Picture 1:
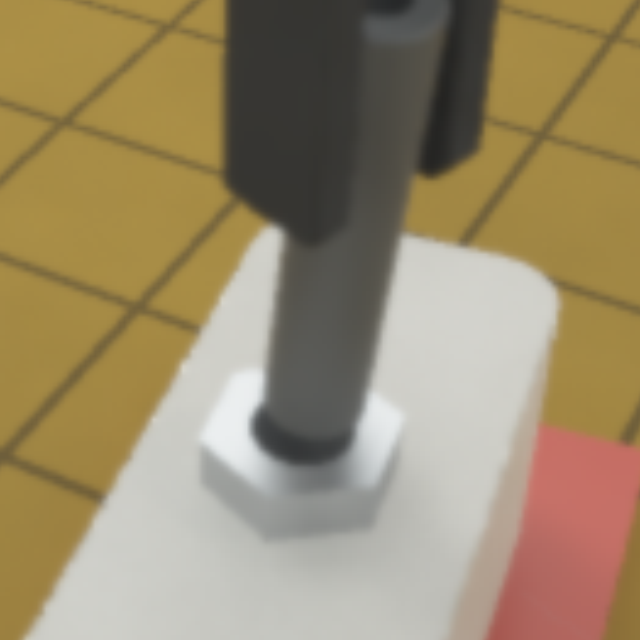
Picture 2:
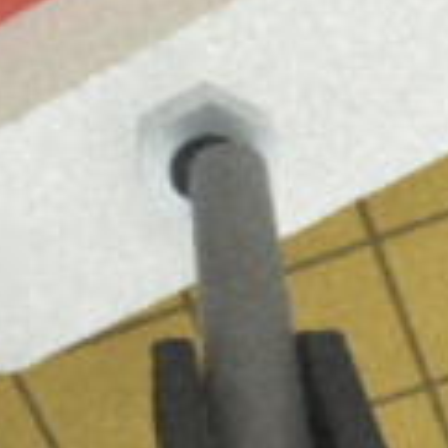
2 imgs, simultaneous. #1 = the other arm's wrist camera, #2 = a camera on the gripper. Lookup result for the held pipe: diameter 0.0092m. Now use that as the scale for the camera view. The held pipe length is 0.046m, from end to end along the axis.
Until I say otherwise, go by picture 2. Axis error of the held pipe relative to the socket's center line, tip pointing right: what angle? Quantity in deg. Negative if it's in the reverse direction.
6.7
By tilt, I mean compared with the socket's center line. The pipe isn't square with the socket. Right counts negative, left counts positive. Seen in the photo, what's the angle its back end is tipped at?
6.7°
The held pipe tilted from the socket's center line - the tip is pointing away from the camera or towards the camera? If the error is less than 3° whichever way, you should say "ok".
Towards
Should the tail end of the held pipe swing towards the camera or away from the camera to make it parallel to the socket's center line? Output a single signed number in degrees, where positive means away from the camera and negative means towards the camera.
-7.9
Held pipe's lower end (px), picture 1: (314, 396)
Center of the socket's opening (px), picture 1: (302, 427)
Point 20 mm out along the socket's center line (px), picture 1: (313, 248)
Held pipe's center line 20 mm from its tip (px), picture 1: (340, 244)
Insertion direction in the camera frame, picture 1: [0.01, 0.78, 0.63]
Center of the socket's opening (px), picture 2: (208, 170)
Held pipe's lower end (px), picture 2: (228, 173)
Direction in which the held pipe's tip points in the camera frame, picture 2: [0.05, -0.50, 0.87]
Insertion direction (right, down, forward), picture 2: [-0.03, -0.35, 0.94]
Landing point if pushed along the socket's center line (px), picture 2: (225, 164)
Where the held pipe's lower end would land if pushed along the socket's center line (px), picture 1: (313, 413)
